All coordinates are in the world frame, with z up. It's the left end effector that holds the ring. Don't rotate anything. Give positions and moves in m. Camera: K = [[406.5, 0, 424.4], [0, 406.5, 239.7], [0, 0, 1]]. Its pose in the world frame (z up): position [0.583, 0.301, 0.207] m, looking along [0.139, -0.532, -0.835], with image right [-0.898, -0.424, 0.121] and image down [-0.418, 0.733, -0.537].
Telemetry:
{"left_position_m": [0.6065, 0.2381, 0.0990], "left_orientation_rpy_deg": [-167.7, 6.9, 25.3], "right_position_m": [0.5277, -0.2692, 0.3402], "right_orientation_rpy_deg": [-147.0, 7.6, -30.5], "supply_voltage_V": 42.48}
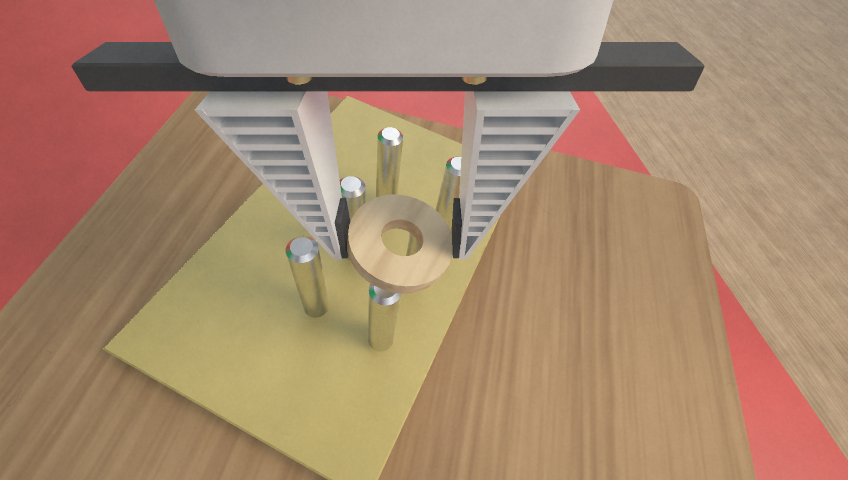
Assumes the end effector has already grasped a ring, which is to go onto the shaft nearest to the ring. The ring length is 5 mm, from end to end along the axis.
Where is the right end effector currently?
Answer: [0.5277, -0.2692, 0.3402]

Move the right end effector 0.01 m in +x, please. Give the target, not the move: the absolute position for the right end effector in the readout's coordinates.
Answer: [0.5377, -0.2692, 0.3402]

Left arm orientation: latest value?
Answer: [-167.7, 6.9, 25.3]

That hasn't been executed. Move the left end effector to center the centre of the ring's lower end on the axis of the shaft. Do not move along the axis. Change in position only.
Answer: [0.0026, 0.0016, 0.0000]
